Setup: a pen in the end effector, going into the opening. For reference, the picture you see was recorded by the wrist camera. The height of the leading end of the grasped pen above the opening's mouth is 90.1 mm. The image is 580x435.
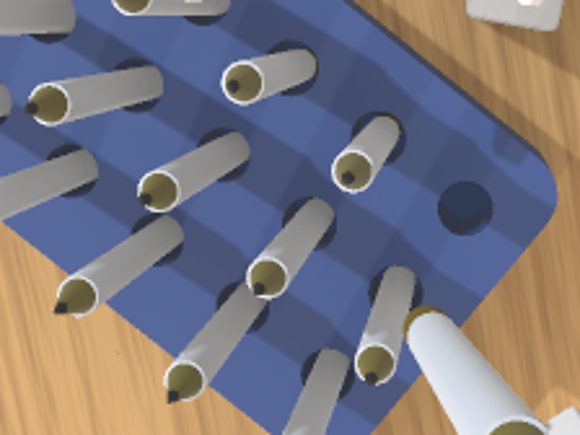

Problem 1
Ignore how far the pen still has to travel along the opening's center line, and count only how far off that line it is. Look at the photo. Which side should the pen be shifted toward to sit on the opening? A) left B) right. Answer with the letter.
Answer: B
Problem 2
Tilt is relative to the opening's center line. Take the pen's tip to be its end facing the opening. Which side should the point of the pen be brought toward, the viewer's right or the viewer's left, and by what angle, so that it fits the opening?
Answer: The viewer's right, 8°
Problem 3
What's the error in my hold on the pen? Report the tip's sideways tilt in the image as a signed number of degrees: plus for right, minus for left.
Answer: -8°
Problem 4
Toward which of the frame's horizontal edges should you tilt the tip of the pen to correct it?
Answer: Toward the top edge
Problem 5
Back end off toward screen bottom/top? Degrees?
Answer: Toward screen top, 6°
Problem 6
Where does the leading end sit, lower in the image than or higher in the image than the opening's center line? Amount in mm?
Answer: 6.6 mm lower
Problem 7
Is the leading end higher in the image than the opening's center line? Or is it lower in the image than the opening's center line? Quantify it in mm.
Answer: 6.6 mm lower
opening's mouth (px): (465, 208)
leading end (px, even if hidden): (426, 328)
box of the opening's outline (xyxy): [437, 180, 493, 236]
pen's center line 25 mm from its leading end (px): (443, 352)
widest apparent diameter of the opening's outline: 56 px
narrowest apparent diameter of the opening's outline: 55 px
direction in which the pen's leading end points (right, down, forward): [-0.06, -0.05, 1.00]
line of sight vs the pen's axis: 10°
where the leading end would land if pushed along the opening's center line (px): (440, 236)
